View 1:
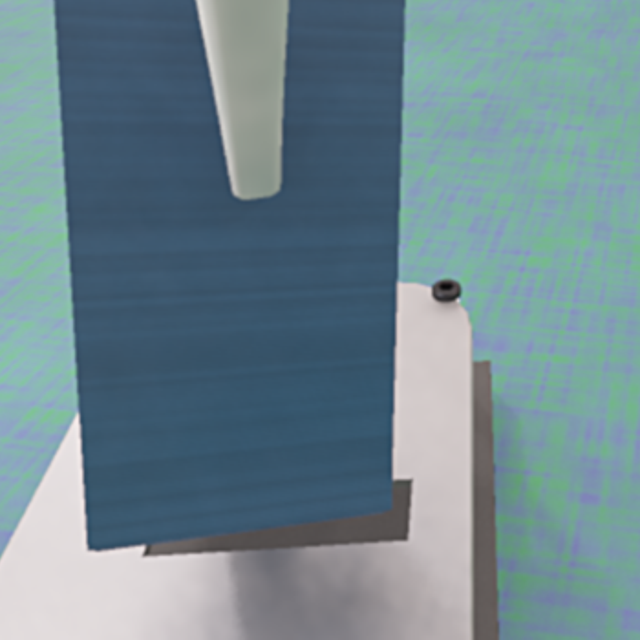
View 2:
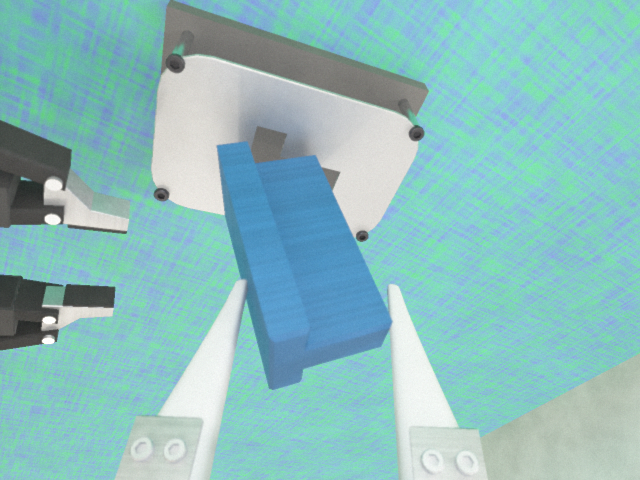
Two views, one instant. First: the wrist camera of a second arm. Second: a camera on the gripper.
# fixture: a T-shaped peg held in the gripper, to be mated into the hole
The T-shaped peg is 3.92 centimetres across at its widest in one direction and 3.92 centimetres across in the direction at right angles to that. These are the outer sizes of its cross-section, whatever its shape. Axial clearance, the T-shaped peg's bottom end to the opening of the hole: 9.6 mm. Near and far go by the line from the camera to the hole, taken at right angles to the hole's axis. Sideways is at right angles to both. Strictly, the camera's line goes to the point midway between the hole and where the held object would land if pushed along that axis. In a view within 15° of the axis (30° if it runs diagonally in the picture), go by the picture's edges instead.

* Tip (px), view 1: [244, 464]
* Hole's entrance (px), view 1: [298, 451]
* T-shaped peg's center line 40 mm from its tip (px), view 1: [240, 216]
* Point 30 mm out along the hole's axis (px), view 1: [271, 313]
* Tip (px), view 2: [268, 174]
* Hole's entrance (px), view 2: [291, 177]
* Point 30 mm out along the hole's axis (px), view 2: [292, 221]
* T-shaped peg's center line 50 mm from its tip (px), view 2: [302, 271]
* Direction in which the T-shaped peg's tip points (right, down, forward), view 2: [-0.32, -0.77, 0.55]
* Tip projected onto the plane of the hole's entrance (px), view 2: [268, 161]
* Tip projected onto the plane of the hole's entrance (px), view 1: [254, 506]
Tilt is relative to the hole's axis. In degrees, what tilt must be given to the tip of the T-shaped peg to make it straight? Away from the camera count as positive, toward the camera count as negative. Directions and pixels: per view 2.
+9°
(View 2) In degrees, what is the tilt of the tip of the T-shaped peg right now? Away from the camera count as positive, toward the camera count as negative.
-9°
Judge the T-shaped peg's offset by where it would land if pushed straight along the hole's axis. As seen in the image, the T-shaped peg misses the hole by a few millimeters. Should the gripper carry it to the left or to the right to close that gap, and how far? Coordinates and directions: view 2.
To the right, 10.0 mm
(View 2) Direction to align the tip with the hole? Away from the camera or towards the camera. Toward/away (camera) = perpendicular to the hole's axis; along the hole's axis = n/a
Away
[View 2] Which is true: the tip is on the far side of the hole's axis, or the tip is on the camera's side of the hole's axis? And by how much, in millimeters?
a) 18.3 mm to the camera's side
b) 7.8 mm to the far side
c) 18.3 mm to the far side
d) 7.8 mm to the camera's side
d
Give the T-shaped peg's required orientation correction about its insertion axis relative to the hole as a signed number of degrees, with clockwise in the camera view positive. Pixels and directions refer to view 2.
15°
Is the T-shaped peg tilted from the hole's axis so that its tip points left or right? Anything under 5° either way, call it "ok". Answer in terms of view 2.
Left
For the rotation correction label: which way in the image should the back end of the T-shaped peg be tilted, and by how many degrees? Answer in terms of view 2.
Left, 15°
